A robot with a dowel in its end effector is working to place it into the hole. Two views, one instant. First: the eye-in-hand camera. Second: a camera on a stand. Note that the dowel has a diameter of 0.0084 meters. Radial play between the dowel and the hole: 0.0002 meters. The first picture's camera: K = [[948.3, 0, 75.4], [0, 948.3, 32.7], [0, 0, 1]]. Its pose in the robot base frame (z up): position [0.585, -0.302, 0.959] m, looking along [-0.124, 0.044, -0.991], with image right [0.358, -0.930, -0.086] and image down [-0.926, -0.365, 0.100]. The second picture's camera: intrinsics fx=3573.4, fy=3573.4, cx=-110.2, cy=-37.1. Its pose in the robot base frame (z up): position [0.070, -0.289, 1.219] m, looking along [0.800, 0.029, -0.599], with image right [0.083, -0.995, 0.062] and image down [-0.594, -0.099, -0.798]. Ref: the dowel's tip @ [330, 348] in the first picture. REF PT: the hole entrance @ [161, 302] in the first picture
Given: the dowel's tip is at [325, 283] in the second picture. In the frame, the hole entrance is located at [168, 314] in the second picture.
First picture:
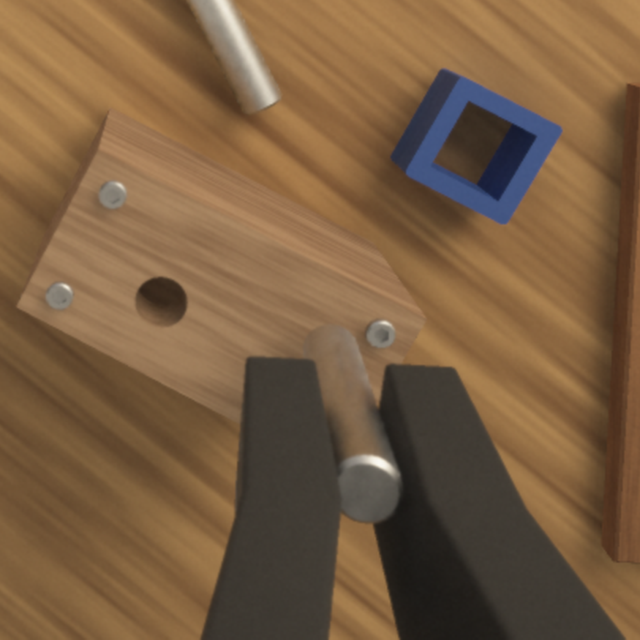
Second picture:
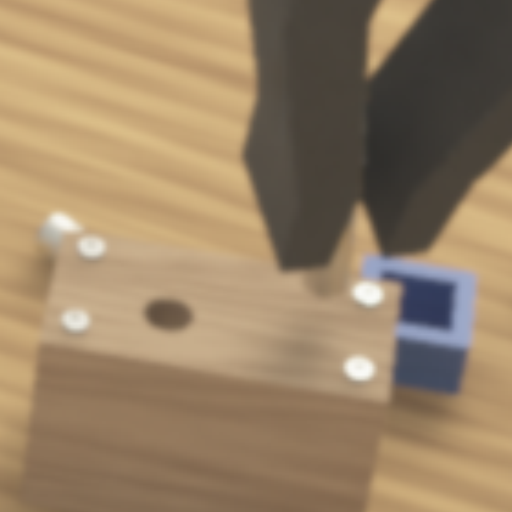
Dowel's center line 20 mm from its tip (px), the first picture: [346, 410]
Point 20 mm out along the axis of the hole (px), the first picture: [161, 355]
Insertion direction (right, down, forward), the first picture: [0.09, -0.10, 0.99]
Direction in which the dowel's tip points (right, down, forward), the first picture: [0.16, -0.10, 0.98]
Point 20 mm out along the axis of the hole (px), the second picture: [181, 226]
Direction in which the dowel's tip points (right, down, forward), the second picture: [0.01, 0.79, 0.61]
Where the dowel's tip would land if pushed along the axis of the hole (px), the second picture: [320, 308]
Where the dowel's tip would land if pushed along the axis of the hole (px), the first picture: [323, 333]

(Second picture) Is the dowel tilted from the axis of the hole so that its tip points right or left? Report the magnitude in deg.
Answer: Right, 4°

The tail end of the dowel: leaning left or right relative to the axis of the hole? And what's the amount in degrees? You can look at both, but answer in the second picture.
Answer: Left, 4°

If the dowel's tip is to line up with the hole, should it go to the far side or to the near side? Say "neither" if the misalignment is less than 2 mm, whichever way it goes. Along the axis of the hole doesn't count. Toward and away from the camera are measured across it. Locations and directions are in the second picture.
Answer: Near side

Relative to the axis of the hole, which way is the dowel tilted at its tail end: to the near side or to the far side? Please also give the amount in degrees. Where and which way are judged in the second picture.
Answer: Near side, 2°

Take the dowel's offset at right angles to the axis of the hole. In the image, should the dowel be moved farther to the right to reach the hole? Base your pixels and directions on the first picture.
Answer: No
